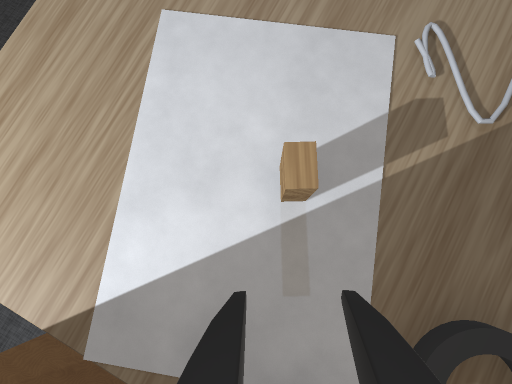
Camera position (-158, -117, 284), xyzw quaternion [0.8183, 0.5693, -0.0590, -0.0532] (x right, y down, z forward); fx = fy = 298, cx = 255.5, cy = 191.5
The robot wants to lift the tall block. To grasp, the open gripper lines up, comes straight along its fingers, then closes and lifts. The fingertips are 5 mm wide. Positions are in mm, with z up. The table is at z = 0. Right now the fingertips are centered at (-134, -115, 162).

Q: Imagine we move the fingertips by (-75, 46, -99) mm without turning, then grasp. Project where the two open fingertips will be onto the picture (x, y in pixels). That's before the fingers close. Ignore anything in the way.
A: (277, 152) and (326, 151)

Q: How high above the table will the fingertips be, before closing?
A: 63 mm

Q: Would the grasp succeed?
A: Yes
